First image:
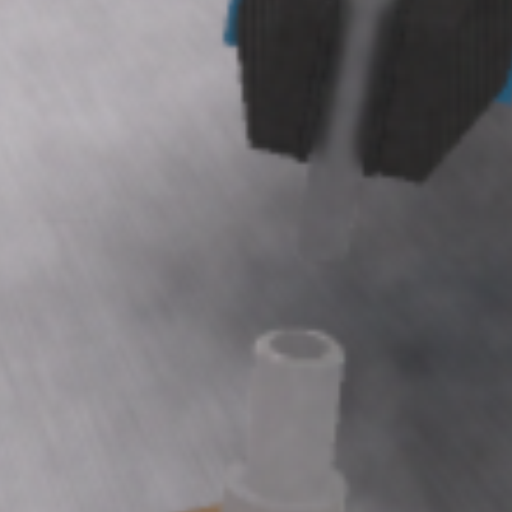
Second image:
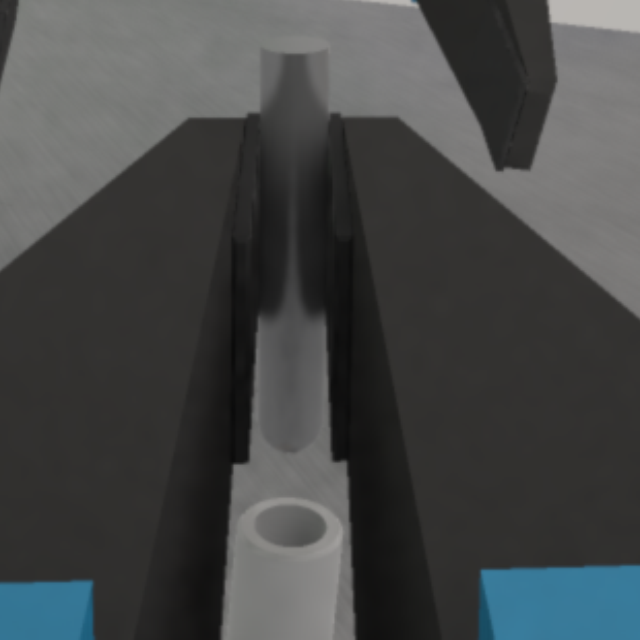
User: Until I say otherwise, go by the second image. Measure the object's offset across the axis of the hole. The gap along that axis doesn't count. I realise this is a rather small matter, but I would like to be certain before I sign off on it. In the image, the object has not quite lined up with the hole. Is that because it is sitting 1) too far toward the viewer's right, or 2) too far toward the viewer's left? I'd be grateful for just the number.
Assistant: 2
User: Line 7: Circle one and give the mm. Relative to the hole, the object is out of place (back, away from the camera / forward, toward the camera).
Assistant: Forward, toward the camera, 2.2 mm
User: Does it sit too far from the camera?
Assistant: No.
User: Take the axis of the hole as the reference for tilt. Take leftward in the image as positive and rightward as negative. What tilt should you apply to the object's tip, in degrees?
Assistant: 4.5°
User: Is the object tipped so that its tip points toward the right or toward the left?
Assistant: Its tip points toward the right.
